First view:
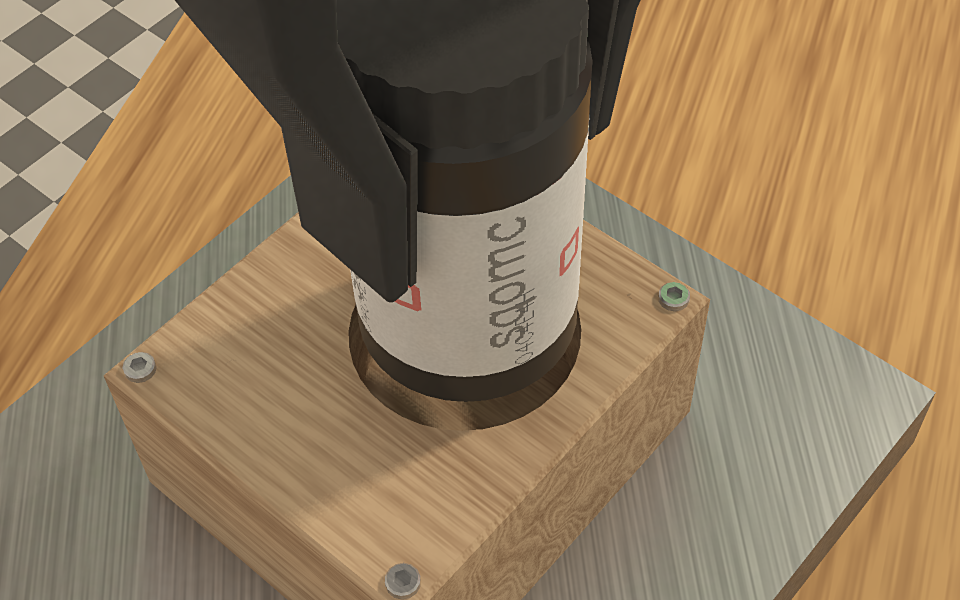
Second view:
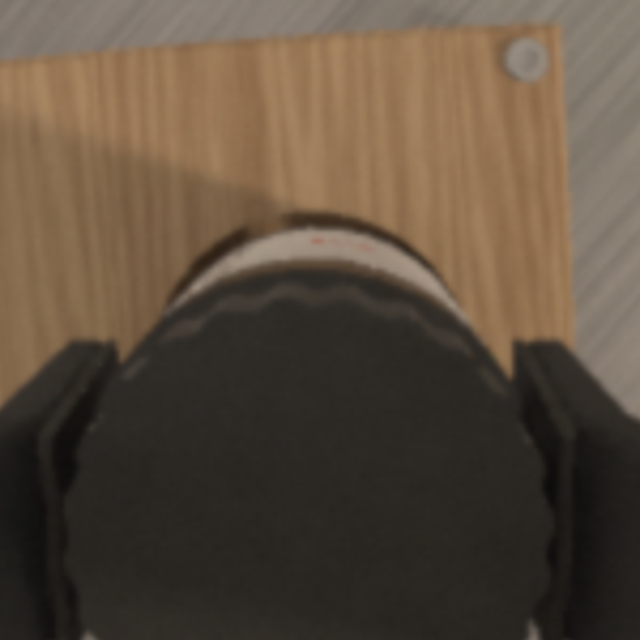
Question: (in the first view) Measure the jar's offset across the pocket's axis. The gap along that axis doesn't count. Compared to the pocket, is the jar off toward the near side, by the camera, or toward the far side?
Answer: Toward the far side, 1 mm.

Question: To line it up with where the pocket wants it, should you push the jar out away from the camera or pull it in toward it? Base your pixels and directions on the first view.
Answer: Pull in

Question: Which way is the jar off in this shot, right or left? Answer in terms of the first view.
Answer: It's off to the right.
